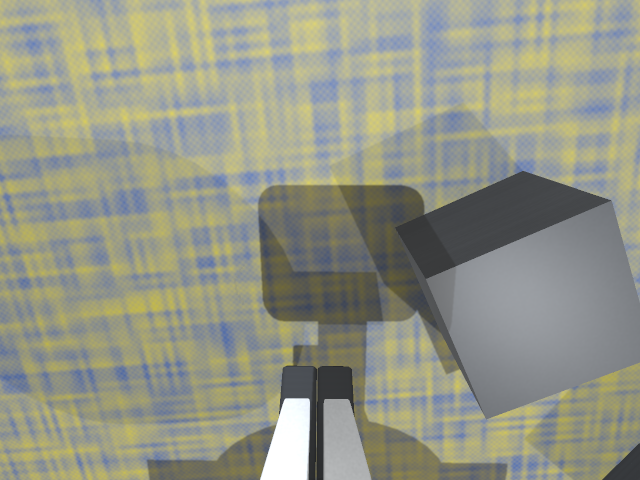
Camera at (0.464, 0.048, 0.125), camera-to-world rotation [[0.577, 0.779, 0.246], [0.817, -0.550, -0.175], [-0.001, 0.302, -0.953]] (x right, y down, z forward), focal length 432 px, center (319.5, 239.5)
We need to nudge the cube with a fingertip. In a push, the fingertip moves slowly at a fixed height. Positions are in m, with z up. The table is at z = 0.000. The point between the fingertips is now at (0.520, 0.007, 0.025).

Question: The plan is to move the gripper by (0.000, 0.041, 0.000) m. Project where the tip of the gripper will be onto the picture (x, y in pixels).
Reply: (448, 295)

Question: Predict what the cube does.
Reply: It slides, and turns clockwise by about 10° (seen from above).

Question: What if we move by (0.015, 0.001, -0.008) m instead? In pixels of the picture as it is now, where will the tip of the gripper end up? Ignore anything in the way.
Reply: (351, 393)

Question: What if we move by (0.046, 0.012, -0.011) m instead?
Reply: (431, 436)

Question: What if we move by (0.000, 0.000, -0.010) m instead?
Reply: (317, 354)

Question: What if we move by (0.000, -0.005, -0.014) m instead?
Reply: (303, 356)

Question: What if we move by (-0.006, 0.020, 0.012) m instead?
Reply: (372, 343)

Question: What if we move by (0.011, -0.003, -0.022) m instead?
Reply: (329, 364)
